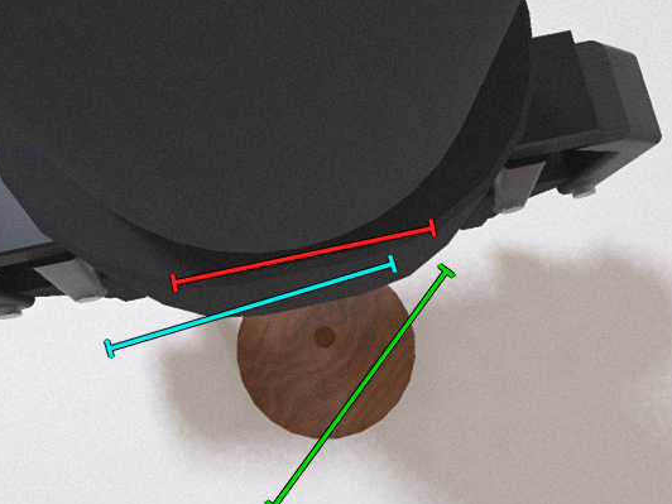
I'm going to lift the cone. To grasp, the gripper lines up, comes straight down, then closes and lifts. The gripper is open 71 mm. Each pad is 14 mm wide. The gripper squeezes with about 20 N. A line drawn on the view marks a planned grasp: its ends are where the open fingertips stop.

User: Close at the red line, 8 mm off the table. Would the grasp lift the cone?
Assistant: No
